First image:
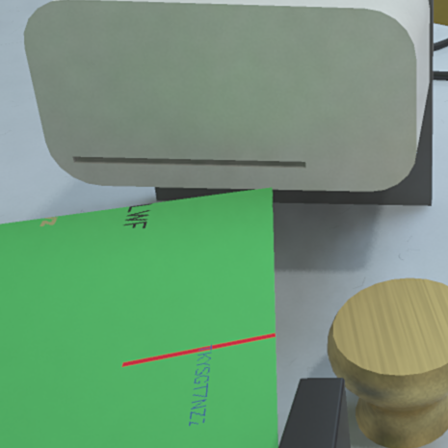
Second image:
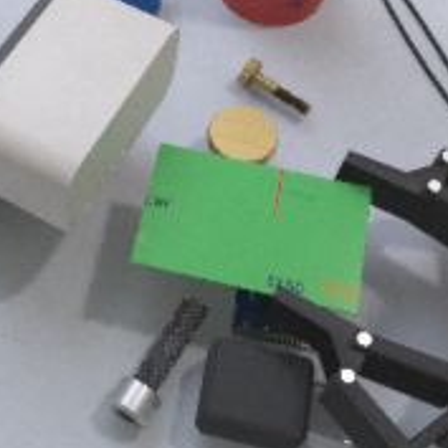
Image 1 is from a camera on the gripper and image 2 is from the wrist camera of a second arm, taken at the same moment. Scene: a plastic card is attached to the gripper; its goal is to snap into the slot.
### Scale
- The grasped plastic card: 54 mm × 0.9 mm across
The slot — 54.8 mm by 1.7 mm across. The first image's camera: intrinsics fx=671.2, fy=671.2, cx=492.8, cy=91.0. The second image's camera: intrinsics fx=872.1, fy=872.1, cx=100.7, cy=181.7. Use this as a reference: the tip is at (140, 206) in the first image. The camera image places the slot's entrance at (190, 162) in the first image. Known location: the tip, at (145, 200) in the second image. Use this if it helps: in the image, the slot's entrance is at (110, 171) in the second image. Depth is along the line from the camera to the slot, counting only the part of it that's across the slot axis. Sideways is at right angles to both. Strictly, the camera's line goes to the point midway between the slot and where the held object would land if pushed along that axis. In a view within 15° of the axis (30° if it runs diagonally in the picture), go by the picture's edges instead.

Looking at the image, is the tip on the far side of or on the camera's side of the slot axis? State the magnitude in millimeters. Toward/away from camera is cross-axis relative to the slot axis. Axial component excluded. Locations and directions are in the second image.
Camera's side, 0.4 mm

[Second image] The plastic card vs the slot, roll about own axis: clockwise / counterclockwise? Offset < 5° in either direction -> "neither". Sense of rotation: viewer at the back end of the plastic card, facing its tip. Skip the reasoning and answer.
neither

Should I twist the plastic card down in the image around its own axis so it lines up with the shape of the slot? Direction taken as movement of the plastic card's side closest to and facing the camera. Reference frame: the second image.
No

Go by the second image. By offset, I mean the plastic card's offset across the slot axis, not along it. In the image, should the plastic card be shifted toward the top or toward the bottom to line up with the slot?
Toward the top

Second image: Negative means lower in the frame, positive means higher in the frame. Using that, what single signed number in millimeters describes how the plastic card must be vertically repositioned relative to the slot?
+3.8 mm

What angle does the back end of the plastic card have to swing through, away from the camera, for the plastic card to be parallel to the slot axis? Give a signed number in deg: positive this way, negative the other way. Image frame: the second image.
-7.1

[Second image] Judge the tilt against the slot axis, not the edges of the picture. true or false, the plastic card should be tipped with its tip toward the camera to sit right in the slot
false

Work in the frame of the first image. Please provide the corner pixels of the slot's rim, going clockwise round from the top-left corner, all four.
(75, 156), (302, 161), (303, 168), (76, 163)

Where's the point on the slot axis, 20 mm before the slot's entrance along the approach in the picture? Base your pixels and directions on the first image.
(153, 205)

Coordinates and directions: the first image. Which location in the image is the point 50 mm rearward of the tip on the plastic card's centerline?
(85, 373)

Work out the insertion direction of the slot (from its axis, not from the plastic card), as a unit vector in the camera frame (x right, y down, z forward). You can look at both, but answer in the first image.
[-0.03, -0.36, 0.93]

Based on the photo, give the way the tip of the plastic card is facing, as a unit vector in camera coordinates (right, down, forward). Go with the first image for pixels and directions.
[-0.30, -0.35, 0.89]

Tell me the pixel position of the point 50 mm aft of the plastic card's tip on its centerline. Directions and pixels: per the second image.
(271, 228)

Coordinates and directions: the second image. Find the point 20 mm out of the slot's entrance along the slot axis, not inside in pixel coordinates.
(154, 193)

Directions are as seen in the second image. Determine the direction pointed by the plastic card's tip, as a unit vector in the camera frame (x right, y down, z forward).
[-0.97, -0.22, 0.11]

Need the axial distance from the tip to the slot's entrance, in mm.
18.2 mm

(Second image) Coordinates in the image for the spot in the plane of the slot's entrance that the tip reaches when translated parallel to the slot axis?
(105, 179)

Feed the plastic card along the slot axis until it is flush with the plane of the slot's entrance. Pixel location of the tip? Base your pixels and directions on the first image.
(175, 167)
